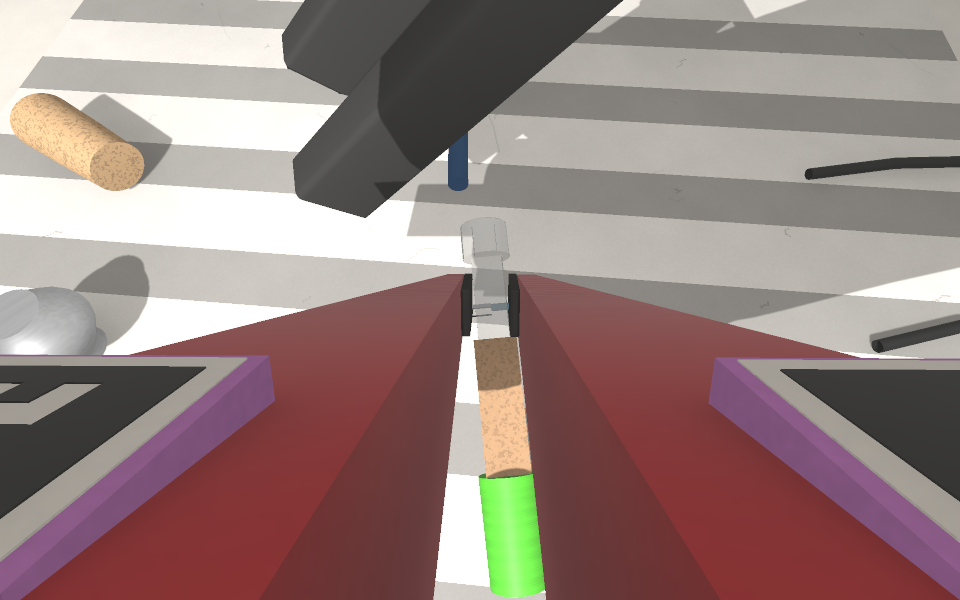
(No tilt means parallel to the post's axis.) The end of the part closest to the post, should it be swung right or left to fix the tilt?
It should be swung right.
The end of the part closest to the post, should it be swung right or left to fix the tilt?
It should be swung right.
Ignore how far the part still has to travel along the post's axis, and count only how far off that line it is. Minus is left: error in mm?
6.1 mm
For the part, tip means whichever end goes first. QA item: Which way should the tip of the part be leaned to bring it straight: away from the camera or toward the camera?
The tip should be leaned 14° away from the camera.
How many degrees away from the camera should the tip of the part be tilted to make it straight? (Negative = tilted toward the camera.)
14°
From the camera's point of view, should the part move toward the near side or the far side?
Toward the near side.
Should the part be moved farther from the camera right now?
No
